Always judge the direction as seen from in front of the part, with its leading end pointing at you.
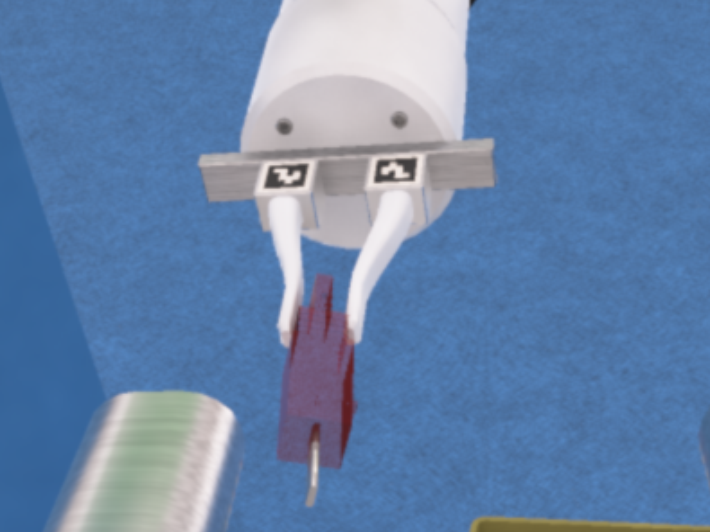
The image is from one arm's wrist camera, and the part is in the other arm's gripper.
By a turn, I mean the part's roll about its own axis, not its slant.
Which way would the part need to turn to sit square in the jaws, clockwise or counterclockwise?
counterclockwise
